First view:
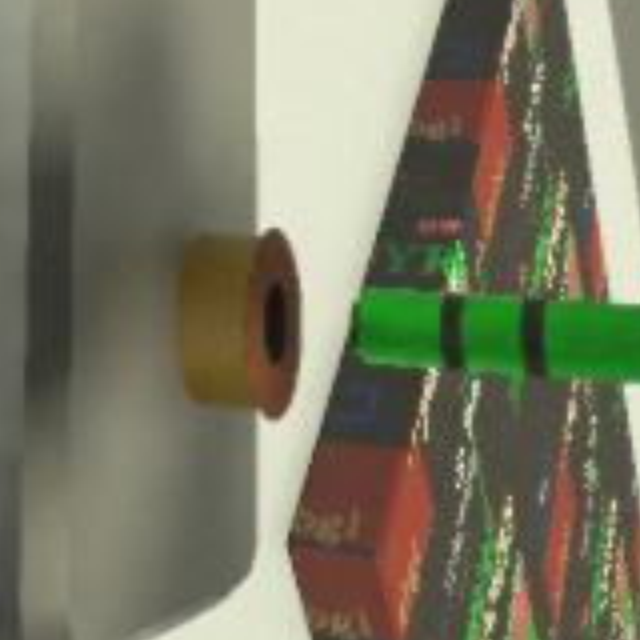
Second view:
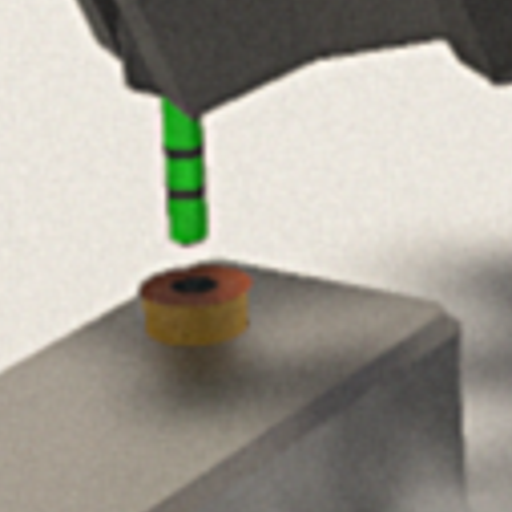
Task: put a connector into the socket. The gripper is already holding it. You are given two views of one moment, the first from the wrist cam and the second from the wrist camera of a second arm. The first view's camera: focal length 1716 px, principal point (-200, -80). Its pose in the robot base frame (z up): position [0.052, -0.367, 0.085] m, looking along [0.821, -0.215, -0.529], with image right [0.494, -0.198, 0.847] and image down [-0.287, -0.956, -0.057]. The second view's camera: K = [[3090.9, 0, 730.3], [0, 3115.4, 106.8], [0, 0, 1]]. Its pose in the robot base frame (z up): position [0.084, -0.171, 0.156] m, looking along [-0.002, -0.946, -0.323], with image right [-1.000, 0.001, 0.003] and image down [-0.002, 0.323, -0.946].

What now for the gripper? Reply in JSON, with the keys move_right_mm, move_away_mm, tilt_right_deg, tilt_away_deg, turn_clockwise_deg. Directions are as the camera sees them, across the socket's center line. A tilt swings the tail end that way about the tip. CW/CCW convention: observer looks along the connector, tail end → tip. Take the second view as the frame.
{"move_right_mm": 0.2, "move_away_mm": 0.1, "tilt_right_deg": 0, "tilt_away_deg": 0, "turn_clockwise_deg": 0}
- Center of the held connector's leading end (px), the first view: (356, 324)
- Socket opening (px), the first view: (274, 323)
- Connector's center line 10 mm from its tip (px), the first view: (581, 340)
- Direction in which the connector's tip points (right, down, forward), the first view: [-0.85, 0.06, 0.53]
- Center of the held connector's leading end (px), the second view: (189, 241)
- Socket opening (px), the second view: (194, 285)
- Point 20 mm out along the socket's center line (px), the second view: (181, 54)
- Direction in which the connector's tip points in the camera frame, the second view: [0.00, 0.95, 0.32]
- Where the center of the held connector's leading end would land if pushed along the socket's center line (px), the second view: (191, 286)
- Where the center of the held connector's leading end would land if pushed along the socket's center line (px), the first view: (275, 319)
